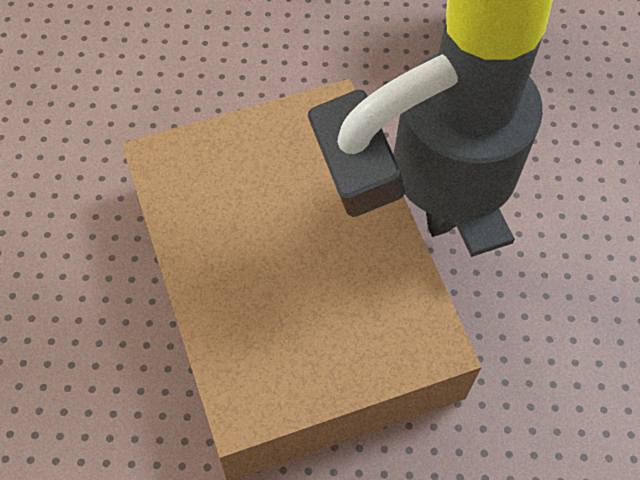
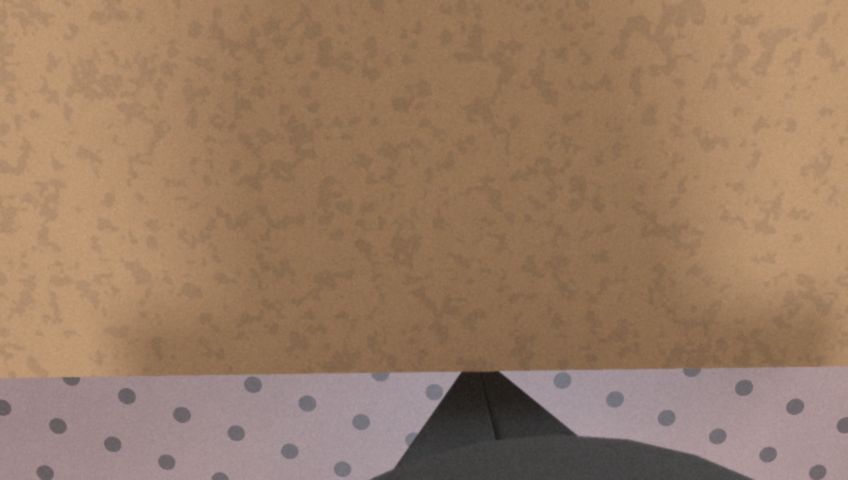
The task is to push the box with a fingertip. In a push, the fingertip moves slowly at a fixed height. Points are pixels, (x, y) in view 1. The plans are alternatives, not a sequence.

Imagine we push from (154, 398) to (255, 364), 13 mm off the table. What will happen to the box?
It slides, and turns counterclockwise by about 10° (seen from above).

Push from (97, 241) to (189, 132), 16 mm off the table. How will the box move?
It slides, and turns clockwise by about 20° (seen from above).

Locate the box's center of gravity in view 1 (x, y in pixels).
(291, 269)
